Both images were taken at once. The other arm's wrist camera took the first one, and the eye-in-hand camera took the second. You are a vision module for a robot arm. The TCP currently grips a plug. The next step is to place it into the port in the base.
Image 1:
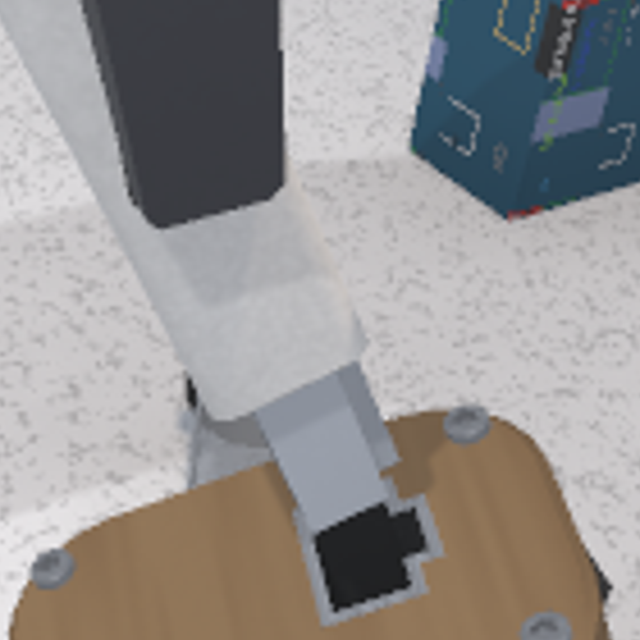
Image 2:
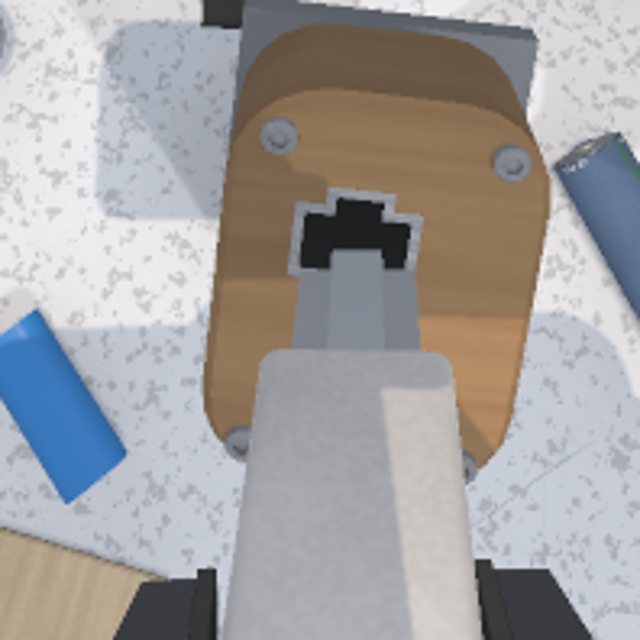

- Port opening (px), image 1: (358, 550)
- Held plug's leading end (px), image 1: (328, 474)
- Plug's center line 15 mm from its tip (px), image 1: (264, 335)
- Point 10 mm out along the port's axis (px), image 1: (324, 468)
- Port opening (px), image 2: (354, 245)
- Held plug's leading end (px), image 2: (358, 296)
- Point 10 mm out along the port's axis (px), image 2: (357, 302)
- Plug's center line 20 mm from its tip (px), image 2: (355, 453)
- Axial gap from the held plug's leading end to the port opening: 9.2 mm
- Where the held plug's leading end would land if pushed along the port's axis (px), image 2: (355, 244)
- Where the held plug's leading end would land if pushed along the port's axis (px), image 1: (359, 550)
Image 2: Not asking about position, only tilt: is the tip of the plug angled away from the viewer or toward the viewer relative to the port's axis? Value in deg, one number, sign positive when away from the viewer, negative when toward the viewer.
-1.4
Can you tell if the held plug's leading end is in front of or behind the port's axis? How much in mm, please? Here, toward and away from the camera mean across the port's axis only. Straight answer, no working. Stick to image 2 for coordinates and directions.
In front, 0.1 mm
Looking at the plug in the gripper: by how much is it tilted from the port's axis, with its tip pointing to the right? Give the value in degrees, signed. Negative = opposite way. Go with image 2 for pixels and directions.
+2.3
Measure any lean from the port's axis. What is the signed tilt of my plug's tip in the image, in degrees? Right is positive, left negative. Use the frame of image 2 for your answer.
2.3°
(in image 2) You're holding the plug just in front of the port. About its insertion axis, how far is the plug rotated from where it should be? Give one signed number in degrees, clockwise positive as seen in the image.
-8.2°
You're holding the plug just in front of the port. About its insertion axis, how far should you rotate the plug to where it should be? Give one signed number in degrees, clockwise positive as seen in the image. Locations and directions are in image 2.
+8.2°
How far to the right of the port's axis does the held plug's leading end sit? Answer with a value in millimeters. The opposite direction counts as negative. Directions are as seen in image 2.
+0.1
